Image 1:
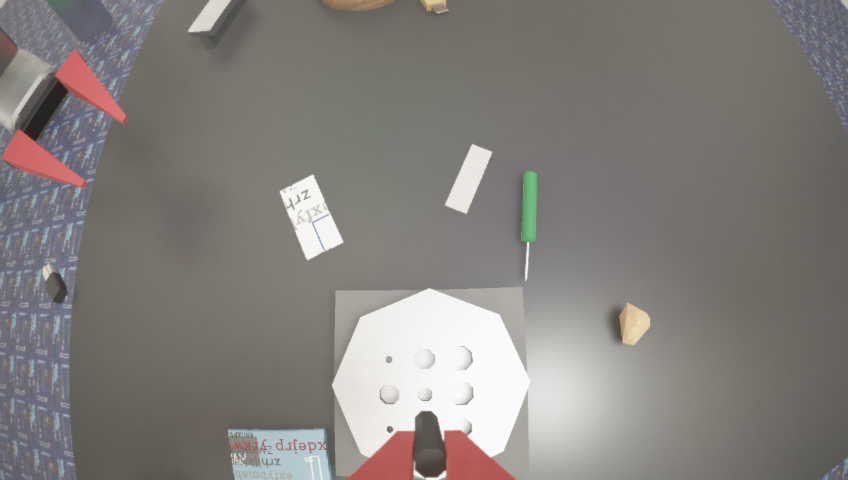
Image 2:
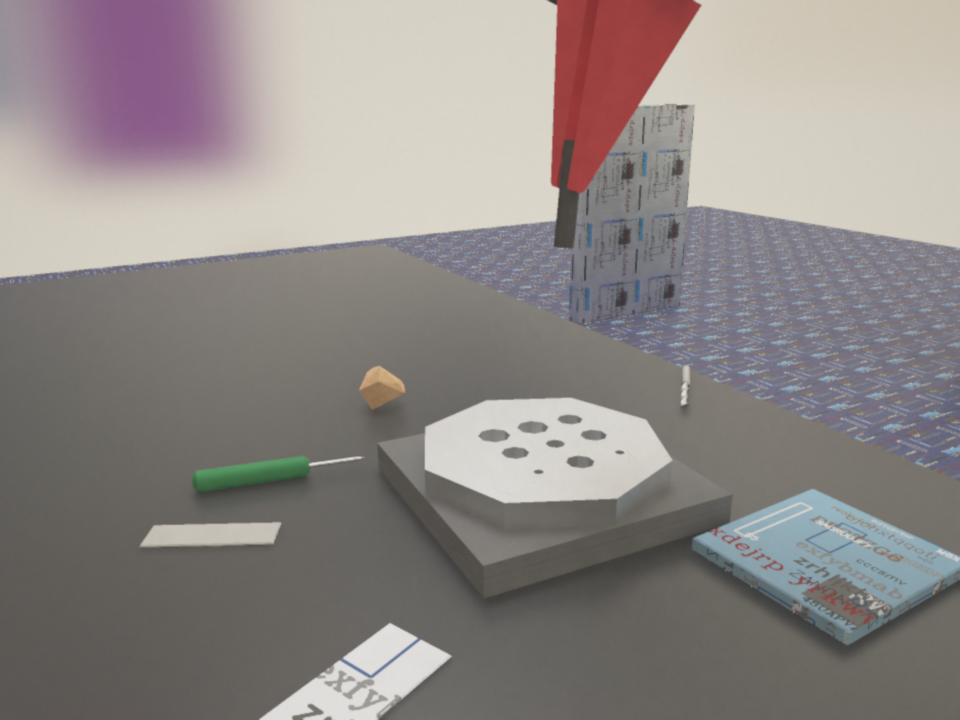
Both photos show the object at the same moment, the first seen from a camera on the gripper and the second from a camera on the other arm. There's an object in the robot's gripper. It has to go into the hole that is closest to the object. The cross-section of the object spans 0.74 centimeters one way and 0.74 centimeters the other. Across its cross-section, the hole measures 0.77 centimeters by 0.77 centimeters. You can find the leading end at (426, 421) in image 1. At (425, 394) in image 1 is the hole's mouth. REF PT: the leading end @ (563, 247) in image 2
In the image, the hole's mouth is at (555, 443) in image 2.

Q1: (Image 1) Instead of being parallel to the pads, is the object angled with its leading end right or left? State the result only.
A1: left
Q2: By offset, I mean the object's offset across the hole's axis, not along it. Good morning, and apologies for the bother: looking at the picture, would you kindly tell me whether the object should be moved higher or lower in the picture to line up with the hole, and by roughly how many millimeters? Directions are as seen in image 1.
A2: Higher, by 2.1 mm
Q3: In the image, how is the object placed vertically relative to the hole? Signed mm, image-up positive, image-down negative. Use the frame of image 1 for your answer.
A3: -2.1 mm
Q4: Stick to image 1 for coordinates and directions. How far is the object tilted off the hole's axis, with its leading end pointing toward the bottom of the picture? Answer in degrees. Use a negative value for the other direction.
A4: -6
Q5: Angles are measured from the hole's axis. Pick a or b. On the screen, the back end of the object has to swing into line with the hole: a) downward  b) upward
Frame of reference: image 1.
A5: b
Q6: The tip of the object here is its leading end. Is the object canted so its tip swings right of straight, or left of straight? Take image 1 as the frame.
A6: Left
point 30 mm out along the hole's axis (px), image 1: (425, 399)
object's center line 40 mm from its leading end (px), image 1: (430, 463)
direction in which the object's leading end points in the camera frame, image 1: [-0.02, 0.21, 0.98]
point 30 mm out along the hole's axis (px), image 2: (556, 377)
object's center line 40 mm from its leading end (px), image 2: (574, 140)
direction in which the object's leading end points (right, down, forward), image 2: [-0.07, 0.96, 0.26]
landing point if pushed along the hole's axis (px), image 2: (558, 442)
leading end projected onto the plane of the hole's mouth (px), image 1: (426, 398)
